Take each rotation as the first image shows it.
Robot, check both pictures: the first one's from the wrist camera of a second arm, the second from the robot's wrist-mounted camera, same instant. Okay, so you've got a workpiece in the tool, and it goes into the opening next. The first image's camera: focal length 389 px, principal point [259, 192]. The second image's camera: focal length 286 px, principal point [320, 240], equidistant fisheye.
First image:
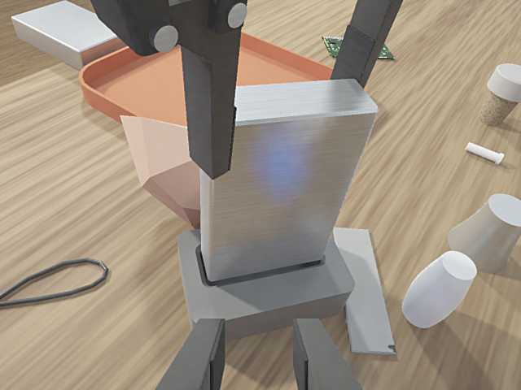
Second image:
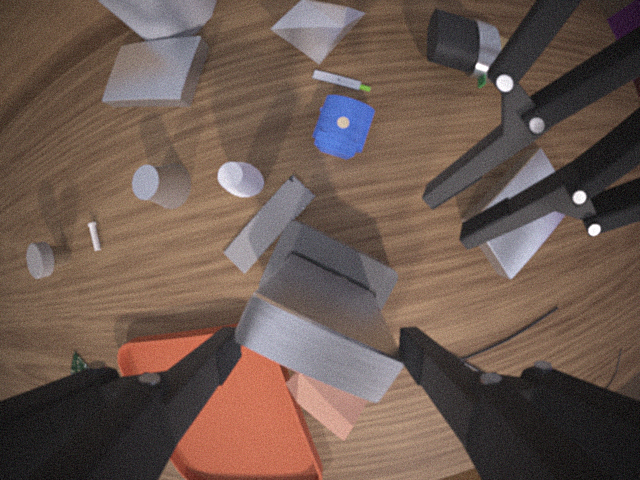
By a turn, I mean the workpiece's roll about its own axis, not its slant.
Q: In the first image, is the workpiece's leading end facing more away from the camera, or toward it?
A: Away
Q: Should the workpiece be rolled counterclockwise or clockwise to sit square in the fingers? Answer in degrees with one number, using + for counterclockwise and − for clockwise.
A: 26
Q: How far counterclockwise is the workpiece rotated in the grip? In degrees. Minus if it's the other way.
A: -26
